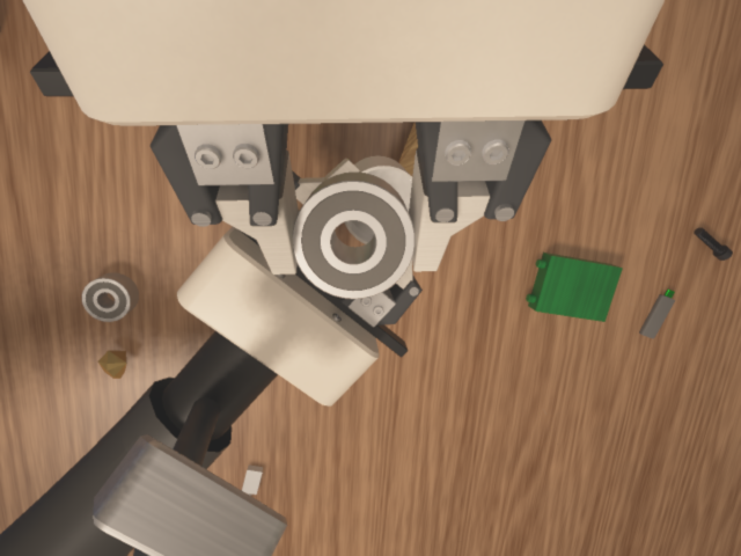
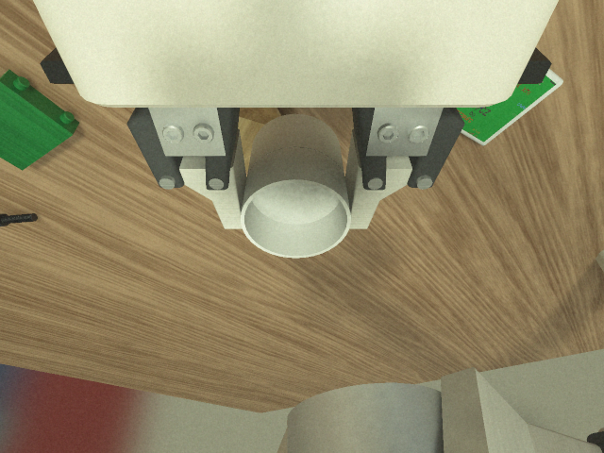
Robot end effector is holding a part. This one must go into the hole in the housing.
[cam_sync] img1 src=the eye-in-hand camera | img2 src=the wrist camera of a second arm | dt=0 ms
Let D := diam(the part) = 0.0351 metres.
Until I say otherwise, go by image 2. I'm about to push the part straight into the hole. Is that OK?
Not yet. Tilt the part's back end 2° to the left, pivoting on its leading end. Move the part 16.0 mm to the left and 2.2 mm further from the camera. Then push it straight in.
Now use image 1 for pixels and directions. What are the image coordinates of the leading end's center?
(355, 227)
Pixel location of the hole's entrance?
(383, 208)
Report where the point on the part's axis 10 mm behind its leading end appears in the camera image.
(354, 235)
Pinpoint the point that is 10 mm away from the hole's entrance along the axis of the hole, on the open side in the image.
(384, 213)
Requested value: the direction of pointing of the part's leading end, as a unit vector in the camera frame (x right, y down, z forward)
[0.01, -0.35, 0.94]
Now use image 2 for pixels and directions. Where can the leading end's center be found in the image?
(368, 416)
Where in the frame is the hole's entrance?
(295, 223)
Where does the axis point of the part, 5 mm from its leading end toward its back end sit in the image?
(372, 443)
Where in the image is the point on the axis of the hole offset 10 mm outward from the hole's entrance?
(295, 244)
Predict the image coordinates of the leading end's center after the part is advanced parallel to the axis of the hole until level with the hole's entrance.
(341, 215)
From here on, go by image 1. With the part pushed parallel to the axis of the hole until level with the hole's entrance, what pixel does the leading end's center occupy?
(352, 191)
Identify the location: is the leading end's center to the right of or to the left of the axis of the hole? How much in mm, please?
14.1 mm left
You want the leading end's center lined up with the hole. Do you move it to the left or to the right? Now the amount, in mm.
14.1 mm right
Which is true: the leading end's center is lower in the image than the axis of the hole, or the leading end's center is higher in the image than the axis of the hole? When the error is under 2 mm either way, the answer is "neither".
higher
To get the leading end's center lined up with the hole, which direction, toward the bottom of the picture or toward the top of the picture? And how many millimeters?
7.9 mm down
